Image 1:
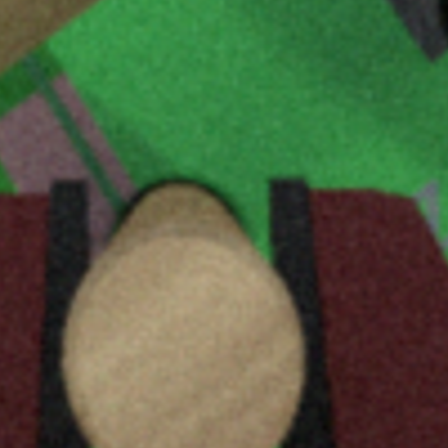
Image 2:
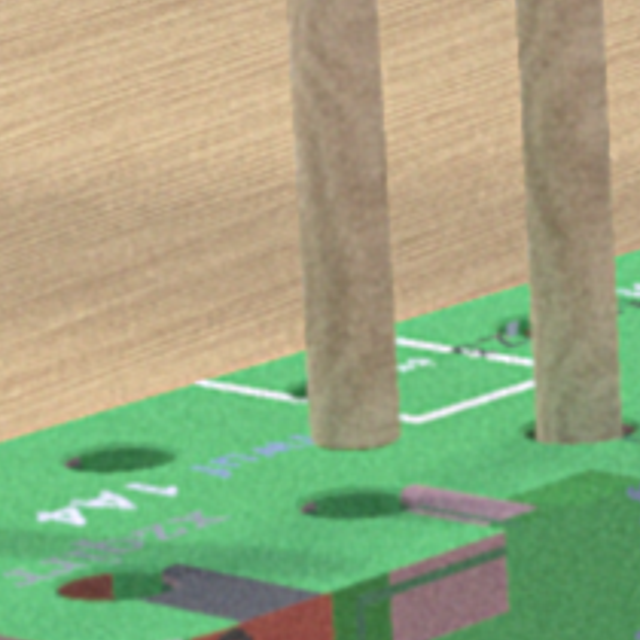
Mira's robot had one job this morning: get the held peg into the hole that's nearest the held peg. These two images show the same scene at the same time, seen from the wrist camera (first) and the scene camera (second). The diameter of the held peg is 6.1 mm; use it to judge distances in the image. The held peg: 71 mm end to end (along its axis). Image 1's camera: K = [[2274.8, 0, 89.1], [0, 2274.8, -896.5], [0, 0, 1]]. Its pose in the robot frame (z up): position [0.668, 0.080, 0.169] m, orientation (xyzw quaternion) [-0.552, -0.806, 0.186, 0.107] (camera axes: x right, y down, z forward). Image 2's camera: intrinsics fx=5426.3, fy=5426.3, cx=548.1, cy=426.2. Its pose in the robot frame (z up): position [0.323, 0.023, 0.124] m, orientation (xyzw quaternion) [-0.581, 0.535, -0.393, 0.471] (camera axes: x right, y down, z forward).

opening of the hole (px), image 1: (179, 257)
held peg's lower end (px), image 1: (180, 247)
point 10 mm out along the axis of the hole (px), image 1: (180, 265)
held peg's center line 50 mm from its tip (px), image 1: (181, 305)
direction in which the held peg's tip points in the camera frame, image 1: [0.04, 0.42, 0.91]
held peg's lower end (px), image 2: (356, 441)
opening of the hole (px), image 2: (358, 502)
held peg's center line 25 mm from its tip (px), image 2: (335, 76)
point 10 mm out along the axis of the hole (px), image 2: (350, 359)
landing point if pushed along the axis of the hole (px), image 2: (359, 504)
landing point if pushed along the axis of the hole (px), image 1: (180, 244)
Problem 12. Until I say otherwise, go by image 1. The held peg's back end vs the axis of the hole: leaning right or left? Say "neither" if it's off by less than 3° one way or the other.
neither
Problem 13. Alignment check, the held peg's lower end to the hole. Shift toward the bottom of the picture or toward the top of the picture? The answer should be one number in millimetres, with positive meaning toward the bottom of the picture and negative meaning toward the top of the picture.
0.6
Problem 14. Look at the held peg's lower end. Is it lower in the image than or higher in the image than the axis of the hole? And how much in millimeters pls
higher, 0.6 mm
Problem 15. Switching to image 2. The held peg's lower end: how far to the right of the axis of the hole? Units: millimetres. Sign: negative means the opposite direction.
0.1
